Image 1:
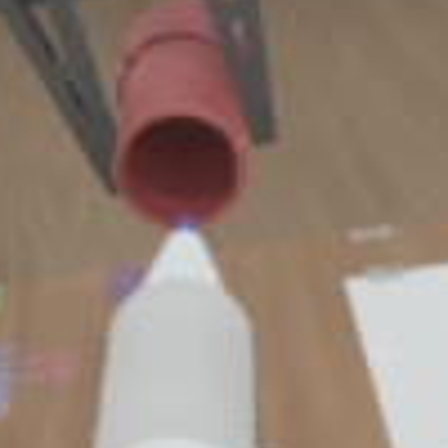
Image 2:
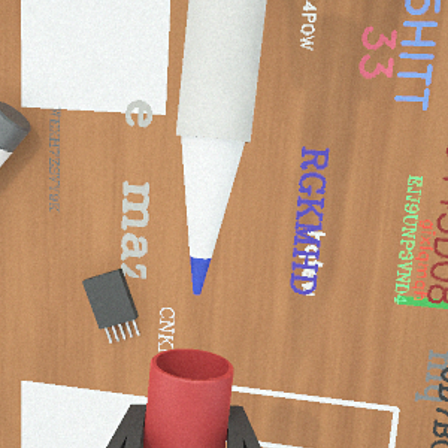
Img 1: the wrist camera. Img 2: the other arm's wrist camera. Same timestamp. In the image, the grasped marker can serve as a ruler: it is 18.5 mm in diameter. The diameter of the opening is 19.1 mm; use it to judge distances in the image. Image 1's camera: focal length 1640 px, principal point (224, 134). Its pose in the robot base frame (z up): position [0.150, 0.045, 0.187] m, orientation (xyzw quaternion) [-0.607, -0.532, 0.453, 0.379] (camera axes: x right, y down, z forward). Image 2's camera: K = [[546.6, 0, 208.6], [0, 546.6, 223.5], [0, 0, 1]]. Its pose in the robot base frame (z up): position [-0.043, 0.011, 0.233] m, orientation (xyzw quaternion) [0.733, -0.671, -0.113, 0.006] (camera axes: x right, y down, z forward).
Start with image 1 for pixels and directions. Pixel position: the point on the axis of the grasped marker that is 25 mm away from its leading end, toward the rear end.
(182, 292)

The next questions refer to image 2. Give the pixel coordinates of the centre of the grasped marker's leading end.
(196, 294)

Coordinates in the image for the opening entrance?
(192, 363)

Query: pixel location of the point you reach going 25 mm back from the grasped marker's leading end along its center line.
(206, 197)

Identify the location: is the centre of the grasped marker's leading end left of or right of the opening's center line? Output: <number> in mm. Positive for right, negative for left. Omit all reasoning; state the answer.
-0.8

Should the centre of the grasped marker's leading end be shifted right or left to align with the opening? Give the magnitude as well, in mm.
0.8 mm right

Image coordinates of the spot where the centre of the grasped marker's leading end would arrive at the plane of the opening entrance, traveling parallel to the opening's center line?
(189, 360)

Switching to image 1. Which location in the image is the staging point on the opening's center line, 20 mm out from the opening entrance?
(177, 218)

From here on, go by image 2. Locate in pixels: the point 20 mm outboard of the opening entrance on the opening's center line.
(200, 288)

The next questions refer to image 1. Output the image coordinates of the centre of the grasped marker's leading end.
(185, 221)

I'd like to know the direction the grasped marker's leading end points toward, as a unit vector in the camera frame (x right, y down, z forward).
[0.00, -0.34, 0.94]

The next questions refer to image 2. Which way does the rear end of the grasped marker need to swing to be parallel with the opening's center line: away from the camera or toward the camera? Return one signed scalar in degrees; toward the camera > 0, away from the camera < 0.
0

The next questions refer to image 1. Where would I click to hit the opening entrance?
(179, 170)

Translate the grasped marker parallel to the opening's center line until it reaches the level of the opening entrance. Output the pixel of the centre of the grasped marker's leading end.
(187, 177)

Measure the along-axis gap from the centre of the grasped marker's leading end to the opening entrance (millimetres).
18.1

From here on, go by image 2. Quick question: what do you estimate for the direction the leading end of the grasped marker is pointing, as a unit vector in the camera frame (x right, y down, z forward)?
[-0.11, 0.99, 0.14]
